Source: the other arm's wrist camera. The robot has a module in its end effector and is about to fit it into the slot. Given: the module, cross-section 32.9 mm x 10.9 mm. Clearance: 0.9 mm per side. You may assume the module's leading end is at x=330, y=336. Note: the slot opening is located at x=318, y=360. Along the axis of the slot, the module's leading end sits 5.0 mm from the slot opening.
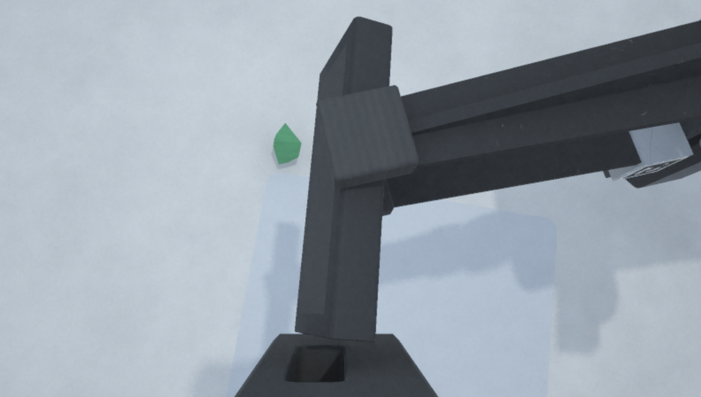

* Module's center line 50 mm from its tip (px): x=345, y=145
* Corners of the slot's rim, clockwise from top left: x=297, y=345, x=343, y=345, x=346, y=381, x=282, y=381
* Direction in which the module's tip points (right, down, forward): [-0.08, 0.97, -0.25]
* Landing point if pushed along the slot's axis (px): x=330, y=357
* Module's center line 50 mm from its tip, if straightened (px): x=330, y=136

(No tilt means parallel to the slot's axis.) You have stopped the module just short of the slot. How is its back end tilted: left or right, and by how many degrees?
Right, 5°

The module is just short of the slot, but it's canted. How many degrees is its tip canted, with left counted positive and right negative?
+5°

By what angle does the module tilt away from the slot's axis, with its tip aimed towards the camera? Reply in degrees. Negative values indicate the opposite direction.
9

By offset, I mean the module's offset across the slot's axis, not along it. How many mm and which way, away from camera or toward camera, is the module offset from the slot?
3.1 mm away from the camera.

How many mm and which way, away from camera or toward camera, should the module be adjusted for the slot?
3.1 mm toward the camera.

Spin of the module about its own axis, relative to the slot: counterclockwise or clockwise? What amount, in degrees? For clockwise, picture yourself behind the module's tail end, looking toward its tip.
Counterclockwise, 18°

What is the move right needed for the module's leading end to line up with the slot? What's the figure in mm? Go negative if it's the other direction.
-2.9

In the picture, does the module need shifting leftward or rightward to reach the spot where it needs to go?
It needs shifting leftward.

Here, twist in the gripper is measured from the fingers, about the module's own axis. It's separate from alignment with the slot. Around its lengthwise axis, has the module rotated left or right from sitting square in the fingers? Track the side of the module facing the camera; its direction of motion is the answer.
Right
